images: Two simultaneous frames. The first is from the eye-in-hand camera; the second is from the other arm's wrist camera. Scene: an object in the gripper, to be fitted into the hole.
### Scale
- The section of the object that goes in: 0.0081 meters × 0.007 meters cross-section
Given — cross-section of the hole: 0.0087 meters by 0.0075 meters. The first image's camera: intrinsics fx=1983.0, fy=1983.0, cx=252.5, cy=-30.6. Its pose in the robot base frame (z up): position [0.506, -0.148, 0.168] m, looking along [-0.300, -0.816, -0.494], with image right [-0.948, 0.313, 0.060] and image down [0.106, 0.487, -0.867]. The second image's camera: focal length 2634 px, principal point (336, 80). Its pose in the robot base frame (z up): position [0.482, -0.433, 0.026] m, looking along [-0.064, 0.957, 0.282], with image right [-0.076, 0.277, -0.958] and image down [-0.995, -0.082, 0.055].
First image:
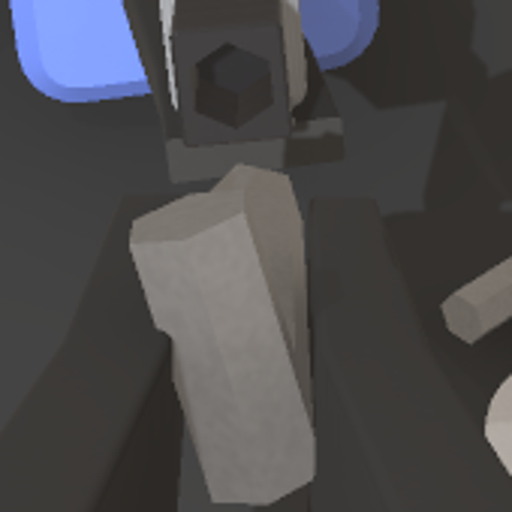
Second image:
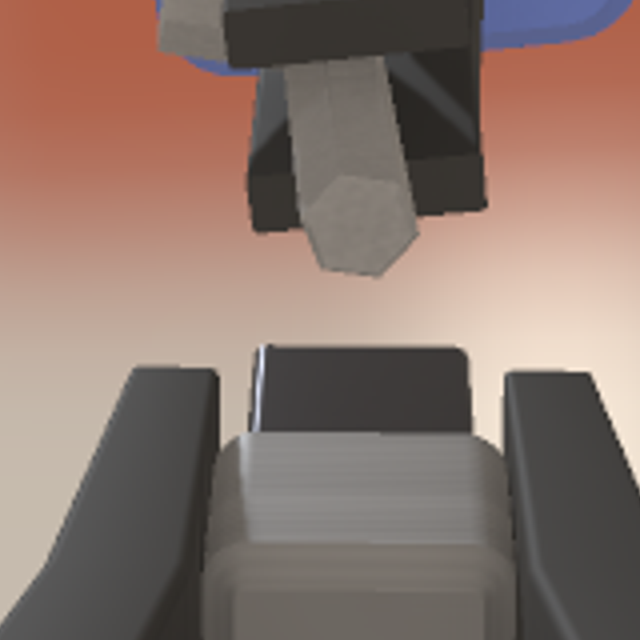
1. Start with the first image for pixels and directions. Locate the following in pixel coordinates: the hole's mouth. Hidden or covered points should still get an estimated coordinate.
(231, 86)

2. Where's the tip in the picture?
(252, 208)

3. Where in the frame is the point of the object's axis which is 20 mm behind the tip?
(251, 303)

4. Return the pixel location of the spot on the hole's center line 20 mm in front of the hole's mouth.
(228, 167)

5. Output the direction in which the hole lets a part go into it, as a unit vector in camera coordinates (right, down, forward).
[0.00, -0.28, 0.96]

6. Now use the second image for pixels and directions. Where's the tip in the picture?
(360, 229)

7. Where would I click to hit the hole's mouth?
(360, 427)

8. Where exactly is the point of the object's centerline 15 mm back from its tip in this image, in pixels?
(346, 139)

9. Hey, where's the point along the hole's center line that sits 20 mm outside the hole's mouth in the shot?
(362, 265)

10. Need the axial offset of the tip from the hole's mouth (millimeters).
29

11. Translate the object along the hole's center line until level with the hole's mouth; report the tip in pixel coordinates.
(358, 460)

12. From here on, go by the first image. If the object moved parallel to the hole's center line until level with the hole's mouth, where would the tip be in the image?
(254, 82)

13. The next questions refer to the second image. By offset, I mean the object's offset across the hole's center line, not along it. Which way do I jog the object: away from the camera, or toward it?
toward

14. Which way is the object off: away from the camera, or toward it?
away

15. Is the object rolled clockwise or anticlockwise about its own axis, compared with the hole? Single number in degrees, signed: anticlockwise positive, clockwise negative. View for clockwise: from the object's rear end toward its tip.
10

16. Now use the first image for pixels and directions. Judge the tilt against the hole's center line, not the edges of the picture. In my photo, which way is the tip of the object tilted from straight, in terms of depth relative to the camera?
Away from the camera

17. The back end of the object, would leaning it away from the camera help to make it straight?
Yes
